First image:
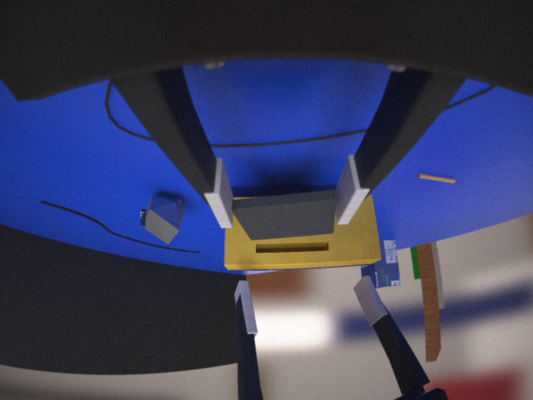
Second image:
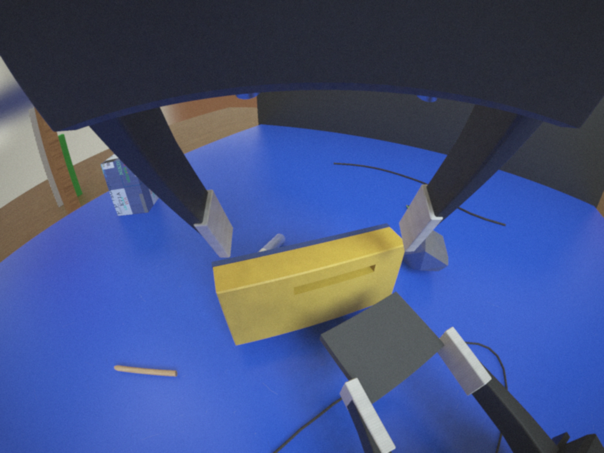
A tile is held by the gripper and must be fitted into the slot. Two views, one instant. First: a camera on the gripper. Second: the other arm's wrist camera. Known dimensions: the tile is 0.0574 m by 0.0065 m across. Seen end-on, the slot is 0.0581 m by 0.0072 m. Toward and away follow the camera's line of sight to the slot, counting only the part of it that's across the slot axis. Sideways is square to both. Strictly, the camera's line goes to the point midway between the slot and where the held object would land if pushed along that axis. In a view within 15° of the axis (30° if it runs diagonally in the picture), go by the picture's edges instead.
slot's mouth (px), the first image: (292, 247)
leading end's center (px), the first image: (291, 233)
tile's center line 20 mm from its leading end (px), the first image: (288, 220)
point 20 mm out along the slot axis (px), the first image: (295, 241)
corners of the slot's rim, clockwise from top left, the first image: (255, 243), (328, 241), (328, 250), (255, 252)
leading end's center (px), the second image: (360, 314)
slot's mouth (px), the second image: (336, 279)
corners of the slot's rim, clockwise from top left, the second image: (293, 287), (375, 264), (374, 272), (294, 295)
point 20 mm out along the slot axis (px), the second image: (350, 301)
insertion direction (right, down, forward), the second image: [-0.33, -0.53, 0.78]
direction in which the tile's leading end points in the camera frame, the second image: [-0.50, -0.59, 0.64]
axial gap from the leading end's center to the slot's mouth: 28 mm
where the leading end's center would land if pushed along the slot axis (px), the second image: (340, 283)
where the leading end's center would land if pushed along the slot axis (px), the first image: (288, 242)
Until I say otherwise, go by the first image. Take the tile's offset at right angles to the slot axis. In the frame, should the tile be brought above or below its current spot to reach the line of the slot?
Below
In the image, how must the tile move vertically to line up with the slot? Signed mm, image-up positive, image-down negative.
-4 mm
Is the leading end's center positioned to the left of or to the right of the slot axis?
left
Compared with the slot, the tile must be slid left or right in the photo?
Right
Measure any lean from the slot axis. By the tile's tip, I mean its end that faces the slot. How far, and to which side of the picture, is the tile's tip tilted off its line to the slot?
11° to the right
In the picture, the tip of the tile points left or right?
right
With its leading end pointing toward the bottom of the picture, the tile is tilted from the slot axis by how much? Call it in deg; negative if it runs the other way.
7
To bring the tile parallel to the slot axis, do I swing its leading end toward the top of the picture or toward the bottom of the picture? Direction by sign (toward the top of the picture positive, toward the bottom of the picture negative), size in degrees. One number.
7
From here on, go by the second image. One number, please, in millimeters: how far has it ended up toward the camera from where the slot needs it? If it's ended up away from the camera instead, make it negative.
-5 mm
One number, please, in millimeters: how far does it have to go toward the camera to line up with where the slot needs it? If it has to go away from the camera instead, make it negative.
+5 mm
